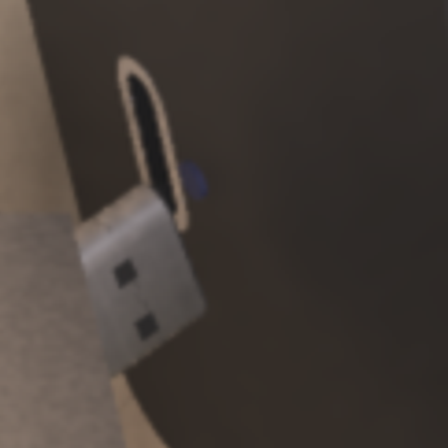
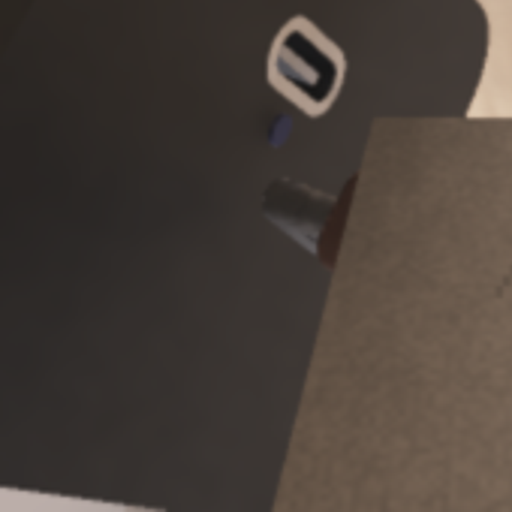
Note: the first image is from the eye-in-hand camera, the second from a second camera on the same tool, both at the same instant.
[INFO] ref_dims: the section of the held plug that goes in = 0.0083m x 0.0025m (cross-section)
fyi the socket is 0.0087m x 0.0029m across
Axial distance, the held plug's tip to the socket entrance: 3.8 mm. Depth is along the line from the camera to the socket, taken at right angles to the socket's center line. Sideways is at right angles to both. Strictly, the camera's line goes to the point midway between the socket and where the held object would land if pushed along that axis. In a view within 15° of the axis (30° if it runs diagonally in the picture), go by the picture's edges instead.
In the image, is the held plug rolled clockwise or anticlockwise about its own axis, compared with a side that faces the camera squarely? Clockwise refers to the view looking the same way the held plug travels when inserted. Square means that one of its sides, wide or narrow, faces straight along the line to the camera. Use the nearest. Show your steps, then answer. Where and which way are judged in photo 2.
Across its leading end, its midline runs from (286,233) to (306,196)
Square to the camera, that would run from (288,234) to (305,195)
So it's rolled about 10° clockwise
So: Clockwise

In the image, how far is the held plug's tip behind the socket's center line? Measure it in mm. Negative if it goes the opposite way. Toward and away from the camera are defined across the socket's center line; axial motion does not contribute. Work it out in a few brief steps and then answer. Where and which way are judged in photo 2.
Photo 2: leading end at (296,215), socket at (307,67)
Photo 1: leading end at (177,246), socket at (152,144)
Let g be the gap along the axis, d the offset away from photo 2's camera, and s the offset downward in photo 2
s ≈ 8.5 mm
In photo 2 it looks 2.7 mm out along the axis: 0.88 g + 0.48 d - 0.02 s = 2.7
In photo 1 it looks 4.8 mm across the axis (down is positive): -0.88 d + 0.47 s = 4.8
Solving: g = 3.8 mm, d = -0.9 mm
So: -0.9

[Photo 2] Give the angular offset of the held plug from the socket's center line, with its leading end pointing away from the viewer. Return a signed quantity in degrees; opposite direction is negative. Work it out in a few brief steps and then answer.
If it were straight, the held plug would be seen about 63° from end-on
It's seen about 54° from end-on
Its tail end leans 63 - 54 = 9° toward the viewer, so its leading end points away from the viewer
So: 9
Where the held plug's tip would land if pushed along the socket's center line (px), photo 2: (246,194)
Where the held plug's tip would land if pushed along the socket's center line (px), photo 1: (243,213)
